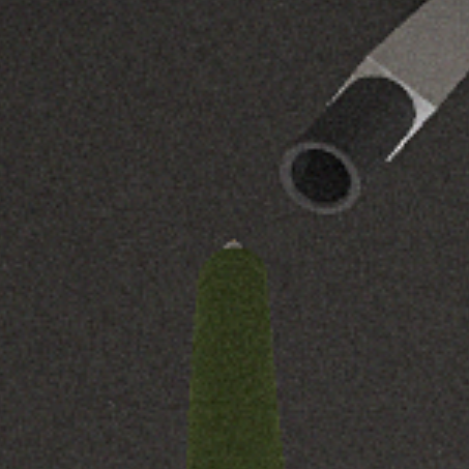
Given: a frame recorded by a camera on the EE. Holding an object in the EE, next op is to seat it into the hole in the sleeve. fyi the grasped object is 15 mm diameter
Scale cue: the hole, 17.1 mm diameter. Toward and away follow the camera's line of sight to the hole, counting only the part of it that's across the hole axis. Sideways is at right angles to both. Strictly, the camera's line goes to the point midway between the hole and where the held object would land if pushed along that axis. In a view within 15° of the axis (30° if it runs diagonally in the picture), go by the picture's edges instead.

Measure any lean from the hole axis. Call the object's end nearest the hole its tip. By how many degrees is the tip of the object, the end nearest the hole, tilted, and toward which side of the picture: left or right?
13° to the left
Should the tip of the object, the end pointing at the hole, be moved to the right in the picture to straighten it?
Yes
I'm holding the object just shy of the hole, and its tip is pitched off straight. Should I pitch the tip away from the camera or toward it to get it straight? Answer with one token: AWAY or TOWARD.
TOWARD
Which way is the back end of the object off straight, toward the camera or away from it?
Toward the camera, by 30°.
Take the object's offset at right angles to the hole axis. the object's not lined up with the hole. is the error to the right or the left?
to the left
